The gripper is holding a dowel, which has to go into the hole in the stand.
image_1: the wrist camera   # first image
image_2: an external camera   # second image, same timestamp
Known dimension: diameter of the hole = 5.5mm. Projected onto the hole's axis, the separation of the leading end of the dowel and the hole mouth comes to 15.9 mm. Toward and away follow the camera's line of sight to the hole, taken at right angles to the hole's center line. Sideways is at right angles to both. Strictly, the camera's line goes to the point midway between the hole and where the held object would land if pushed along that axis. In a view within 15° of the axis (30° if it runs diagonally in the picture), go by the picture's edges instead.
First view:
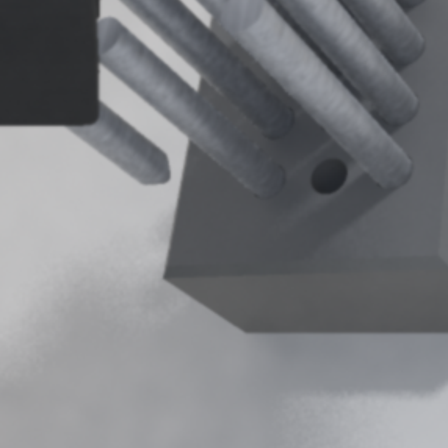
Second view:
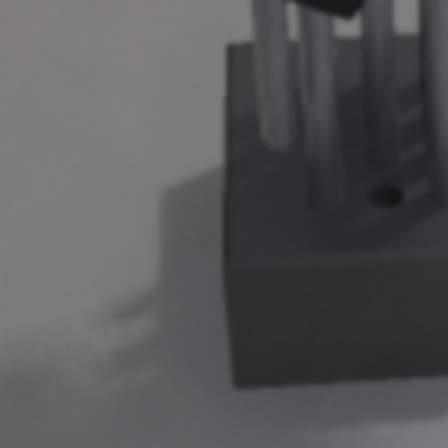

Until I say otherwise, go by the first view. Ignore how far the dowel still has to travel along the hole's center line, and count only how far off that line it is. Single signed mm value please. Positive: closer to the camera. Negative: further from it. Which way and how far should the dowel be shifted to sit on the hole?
8.5

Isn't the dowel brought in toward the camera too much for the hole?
No

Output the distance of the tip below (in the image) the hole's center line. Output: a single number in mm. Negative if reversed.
14.5

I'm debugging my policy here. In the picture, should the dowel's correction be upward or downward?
Upward

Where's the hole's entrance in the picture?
(329, 176)

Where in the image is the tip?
(164, 177)

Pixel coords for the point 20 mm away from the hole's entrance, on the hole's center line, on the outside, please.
(259, 110)

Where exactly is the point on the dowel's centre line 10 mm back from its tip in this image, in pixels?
(122, 144)

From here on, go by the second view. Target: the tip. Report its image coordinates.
(280, 149)

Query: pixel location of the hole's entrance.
(386, 197)

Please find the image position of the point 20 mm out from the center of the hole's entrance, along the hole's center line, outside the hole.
(381, 97)

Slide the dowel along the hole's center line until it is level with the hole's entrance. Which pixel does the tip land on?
(286, 228)

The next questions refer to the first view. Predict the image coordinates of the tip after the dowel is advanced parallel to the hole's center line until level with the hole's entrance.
(224, 223)

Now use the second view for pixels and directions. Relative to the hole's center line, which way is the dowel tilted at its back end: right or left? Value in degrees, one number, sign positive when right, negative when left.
0

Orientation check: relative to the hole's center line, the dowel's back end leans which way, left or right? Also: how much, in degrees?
0°
